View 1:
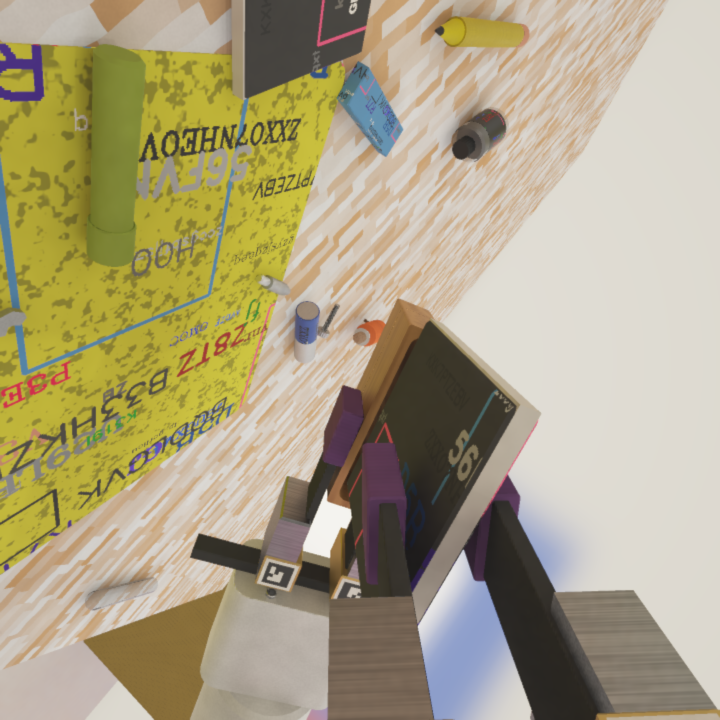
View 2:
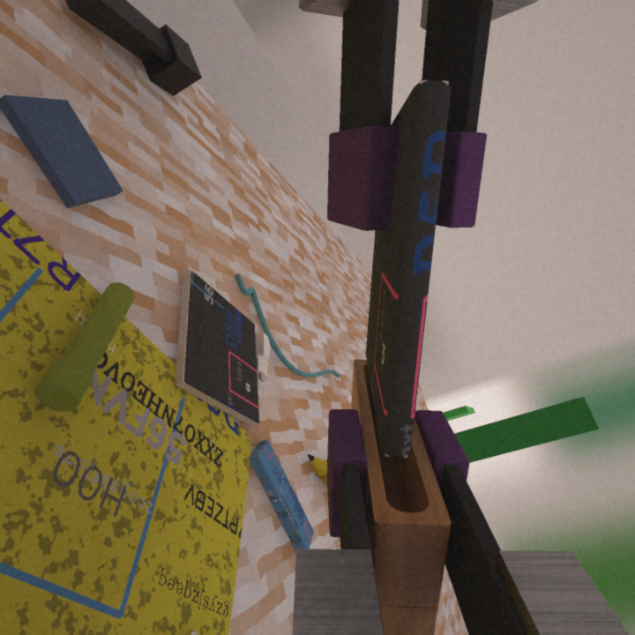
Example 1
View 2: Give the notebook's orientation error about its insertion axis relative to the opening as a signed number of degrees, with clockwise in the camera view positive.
2°
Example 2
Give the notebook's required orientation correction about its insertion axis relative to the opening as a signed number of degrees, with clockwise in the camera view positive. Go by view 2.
-2°
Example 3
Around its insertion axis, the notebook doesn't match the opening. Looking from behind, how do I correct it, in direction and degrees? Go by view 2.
Counter-clockwise by 2°
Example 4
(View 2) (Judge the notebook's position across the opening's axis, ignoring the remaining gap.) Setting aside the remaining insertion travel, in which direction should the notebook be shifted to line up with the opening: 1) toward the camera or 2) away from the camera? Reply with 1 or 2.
1
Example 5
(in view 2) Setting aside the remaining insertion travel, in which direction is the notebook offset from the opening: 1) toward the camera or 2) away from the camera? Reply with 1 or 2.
2
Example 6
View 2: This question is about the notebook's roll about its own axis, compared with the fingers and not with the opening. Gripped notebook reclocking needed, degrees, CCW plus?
+24°
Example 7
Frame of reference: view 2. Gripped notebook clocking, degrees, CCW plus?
-24°
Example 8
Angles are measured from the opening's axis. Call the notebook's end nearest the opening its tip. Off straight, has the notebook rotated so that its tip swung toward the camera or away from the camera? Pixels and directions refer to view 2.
Toward the camera
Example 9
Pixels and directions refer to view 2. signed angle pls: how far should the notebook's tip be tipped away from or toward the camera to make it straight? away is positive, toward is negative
+4°
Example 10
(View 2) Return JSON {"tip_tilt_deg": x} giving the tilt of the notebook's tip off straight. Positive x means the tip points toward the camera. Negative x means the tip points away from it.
{"tip_tilt_deg": 4}
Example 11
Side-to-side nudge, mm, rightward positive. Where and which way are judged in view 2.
2 mm
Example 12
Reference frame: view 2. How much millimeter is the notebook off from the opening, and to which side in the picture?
2 mm to the left
